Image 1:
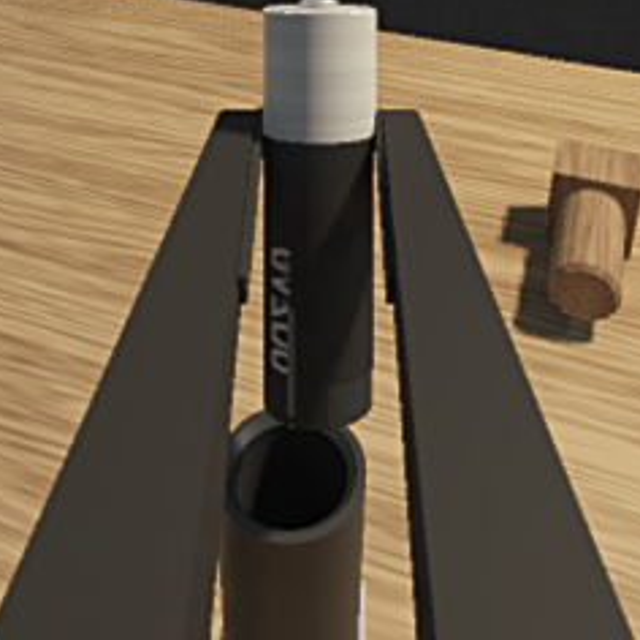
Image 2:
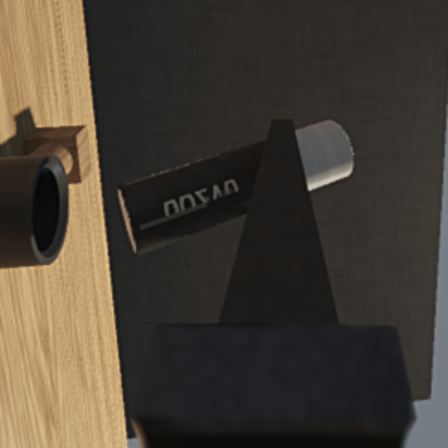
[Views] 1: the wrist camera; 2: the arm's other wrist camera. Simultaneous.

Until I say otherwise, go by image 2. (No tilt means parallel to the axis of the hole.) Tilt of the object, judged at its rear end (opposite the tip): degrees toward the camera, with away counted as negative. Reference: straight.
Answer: -15°

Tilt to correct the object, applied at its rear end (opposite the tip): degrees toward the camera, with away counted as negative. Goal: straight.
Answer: 15°

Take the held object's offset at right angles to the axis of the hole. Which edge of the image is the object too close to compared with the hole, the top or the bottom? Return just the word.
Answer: bottom

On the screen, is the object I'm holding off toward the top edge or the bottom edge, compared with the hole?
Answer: bottom

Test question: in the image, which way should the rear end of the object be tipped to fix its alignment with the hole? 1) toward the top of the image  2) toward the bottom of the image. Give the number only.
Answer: 2

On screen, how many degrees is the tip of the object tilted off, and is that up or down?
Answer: 15°, down

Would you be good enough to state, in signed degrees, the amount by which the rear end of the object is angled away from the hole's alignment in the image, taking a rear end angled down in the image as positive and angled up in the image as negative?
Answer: -15°

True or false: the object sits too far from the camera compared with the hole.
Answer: True

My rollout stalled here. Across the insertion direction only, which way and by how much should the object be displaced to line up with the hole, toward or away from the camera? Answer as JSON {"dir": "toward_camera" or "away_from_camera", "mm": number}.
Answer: {"dir": "toward_camera", "mm": 2}
